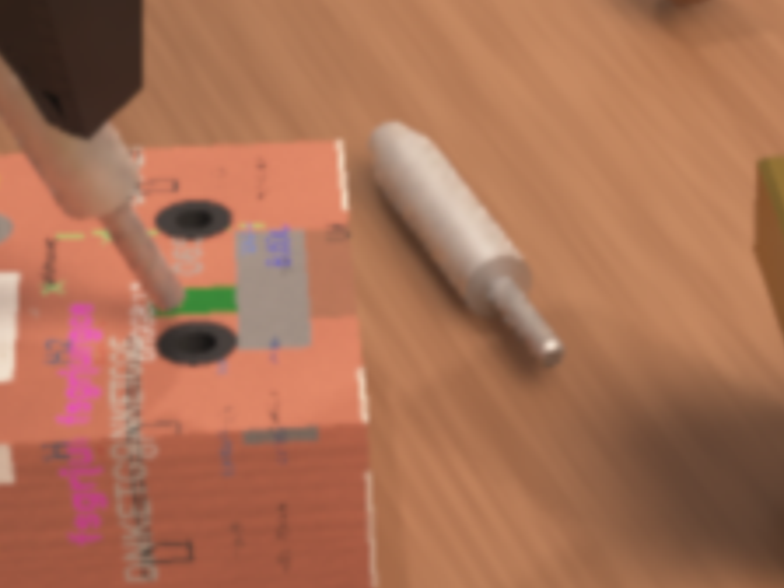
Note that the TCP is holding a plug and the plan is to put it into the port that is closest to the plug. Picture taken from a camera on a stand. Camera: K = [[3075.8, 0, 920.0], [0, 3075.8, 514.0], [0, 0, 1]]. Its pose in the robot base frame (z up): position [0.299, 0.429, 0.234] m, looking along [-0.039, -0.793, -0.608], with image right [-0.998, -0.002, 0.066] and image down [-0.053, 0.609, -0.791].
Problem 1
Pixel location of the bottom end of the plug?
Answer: [172, 301]
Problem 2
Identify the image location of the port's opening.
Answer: [196, 343]
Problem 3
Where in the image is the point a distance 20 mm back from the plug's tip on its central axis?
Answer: [91, 176]
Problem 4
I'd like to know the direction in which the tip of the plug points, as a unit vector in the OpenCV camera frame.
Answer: [0.27, 0.65, 0.71]
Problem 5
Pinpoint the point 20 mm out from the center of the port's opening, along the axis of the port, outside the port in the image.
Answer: [182, 194]
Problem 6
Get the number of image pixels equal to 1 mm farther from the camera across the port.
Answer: 4.9
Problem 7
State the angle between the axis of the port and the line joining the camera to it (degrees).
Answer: 56 degrees
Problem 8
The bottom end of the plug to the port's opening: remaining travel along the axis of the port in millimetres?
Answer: 2.6 mm
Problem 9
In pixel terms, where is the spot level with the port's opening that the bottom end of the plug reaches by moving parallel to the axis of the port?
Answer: [173, 320]
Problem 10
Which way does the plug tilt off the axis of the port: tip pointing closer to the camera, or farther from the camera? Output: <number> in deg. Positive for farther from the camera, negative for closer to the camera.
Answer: 5
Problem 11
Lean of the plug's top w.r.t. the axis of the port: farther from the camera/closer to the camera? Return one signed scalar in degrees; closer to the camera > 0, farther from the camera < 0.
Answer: 5
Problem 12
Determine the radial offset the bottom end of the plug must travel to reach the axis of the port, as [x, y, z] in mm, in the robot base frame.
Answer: [-3.4, 4.3, 0.0]
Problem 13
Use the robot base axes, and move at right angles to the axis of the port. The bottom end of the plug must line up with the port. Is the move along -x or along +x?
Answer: -x
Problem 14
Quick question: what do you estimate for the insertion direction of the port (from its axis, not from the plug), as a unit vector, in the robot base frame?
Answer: [0.00, 0.00, -1.00]
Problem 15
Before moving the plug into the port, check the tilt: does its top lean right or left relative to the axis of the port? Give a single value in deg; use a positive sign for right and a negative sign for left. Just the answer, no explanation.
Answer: -21
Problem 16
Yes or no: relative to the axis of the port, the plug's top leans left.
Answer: yes
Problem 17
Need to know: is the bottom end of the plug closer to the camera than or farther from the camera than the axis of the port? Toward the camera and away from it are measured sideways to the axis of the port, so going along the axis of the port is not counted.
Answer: farther
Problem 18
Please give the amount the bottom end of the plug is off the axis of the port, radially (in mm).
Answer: 5.5 mm
